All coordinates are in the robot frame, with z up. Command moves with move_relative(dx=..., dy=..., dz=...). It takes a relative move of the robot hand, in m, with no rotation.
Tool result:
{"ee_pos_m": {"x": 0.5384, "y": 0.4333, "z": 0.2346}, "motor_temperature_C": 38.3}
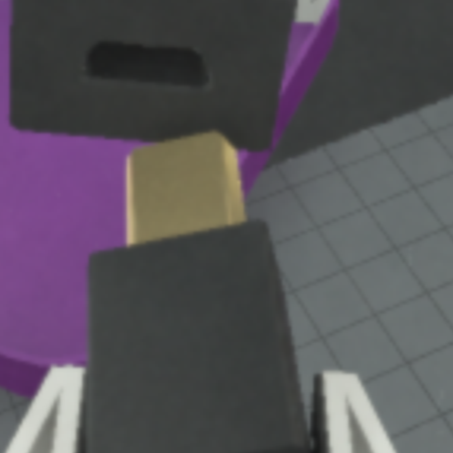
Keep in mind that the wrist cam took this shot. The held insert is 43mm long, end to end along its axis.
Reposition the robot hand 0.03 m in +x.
move_relative(dx=0.0300, dy=0.0000, dz=0.0000)
